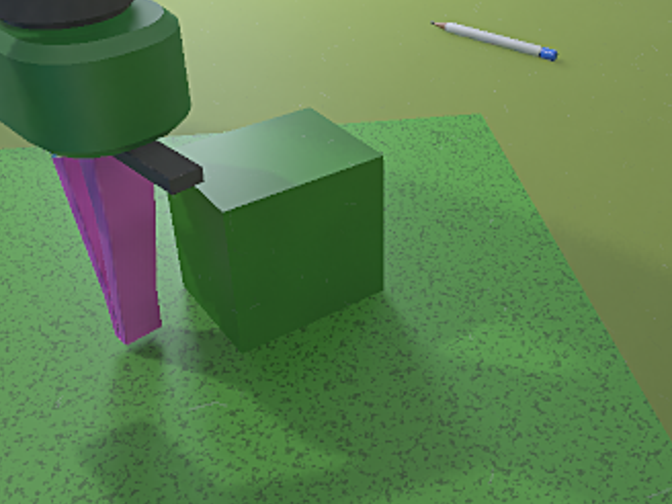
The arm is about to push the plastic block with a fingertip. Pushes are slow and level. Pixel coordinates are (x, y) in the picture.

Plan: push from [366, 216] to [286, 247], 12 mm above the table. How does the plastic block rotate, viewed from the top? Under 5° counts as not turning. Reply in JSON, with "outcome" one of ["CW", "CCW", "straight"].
{"outcome": "CCW"}
